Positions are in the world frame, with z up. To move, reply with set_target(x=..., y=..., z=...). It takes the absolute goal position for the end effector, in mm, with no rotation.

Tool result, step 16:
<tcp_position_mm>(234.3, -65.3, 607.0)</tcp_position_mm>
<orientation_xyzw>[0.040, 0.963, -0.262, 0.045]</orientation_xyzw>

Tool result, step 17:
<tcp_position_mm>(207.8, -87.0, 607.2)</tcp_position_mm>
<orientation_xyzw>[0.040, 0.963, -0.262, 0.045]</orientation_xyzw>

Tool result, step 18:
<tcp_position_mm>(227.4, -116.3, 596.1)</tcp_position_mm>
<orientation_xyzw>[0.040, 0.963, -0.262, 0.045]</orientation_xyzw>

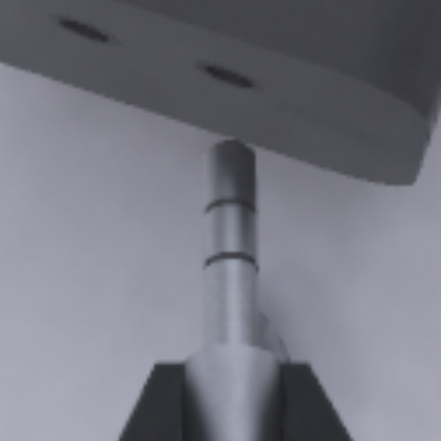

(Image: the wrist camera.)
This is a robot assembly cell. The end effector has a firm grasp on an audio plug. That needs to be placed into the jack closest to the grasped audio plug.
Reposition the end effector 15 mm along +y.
set_target(x=227.4, y=-101.3, z=596.1)
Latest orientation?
[0.040, 0.963, -0.262, 0.045]
